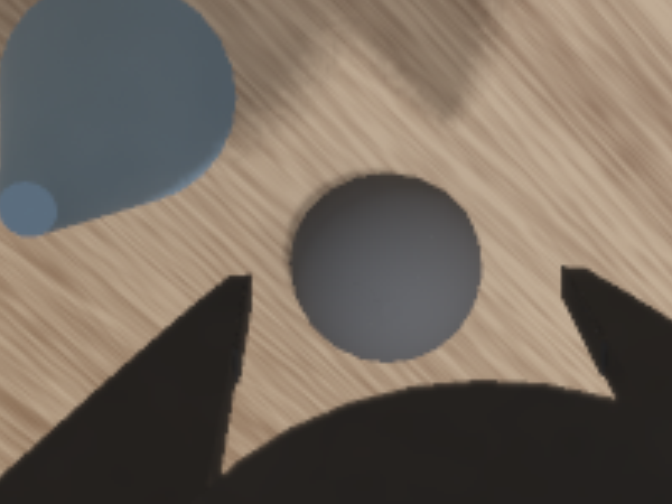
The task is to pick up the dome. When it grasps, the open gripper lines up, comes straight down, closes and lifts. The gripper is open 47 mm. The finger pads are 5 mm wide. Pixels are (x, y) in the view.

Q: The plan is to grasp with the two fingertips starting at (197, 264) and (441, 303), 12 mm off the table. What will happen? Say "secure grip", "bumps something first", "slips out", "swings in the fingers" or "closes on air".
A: bumps something first
